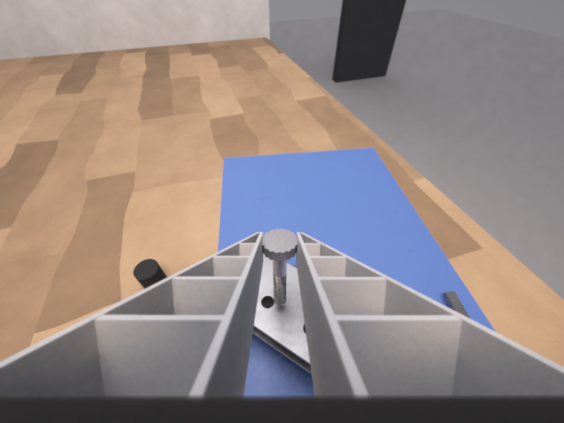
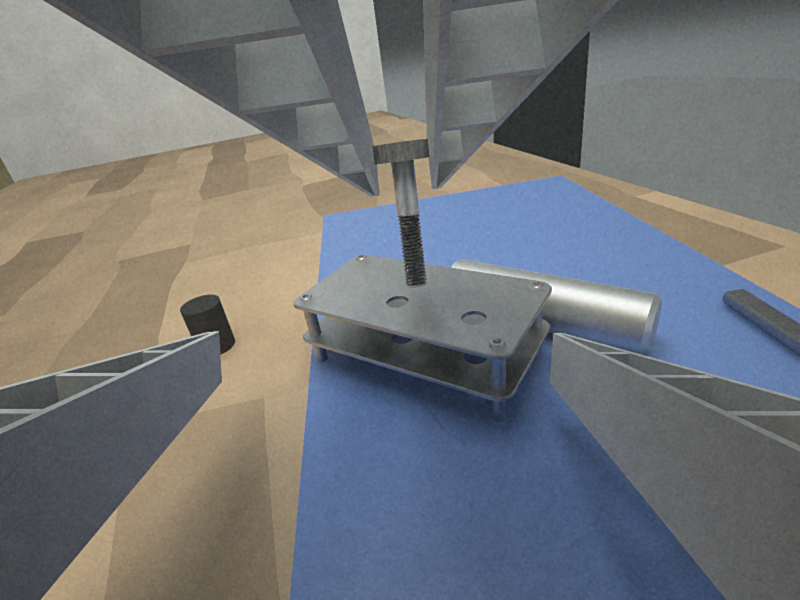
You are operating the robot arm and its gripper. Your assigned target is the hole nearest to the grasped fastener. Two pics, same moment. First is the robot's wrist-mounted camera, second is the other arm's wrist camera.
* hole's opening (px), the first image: [267, 301]
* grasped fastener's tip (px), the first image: [279, 300]
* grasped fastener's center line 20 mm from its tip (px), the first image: [279, 278]
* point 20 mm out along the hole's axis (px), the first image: [266, 287]
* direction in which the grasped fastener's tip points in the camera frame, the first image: [0.00, 0.83, 0.56]
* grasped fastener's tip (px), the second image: [416, 284]
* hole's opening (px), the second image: [397, 301]
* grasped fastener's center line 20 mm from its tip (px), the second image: [410, 230]
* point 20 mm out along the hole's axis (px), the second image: [390, 253]
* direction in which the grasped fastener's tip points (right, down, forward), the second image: [0.13, 0.95, 0.30]
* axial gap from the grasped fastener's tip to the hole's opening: 7.8 mm
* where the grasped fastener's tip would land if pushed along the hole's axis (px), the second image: [418, 302]
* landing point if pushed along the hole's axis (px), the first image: [280, 305]
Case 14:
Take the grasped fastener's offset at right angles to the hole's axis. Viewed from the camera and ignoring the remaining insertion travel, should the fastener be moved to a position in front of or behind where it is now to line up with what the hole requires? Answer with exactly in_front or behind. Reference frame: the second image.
behind
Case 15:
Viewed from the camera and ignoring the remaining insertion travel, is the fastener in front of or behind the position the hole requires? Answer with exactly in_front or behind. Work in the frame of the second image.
in_front
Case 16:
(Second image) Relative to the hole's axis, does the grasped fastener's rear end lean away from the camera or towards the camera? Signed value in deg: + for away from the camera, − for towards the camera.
12.1
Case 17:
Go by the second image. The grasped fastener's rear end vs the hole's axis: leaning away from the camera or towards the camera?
away
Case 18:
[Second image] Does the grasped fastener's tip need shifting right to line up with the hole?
no
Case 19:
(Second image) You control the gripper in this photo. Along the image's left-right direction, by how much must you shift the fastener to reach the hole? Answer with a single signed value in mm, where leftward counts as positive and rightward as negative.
+8.0 mm
